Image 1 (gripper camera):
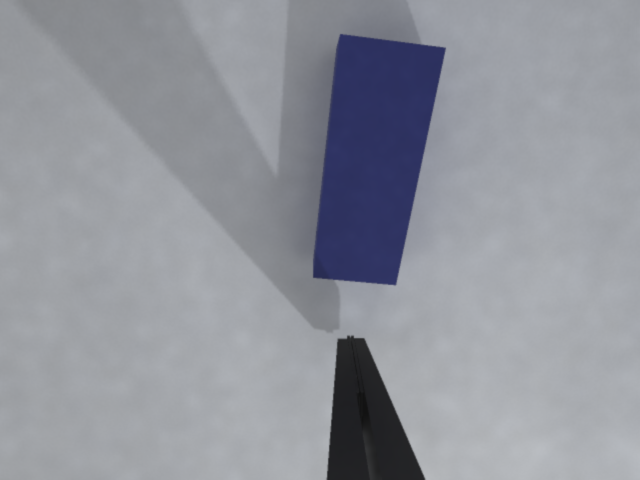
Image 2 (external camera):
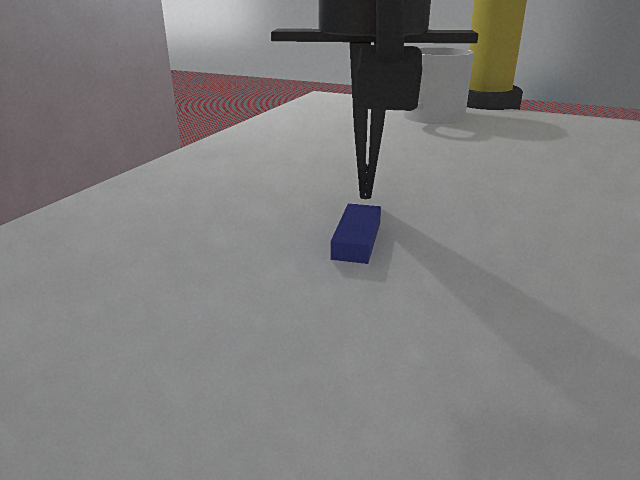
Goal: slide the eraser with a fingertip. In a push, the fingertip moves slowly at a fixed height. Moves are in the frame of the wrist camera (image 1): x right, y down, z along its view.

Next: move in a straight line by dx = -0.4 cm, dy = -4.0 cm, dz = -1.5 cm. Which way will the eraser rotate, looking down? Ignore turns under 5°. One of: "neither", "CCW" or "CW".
CW

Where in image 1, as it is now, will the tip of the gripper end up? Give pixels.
[338, 225]

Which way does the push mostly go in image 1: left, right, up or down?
up

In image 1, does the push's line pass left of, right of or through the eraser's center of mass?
Left of it
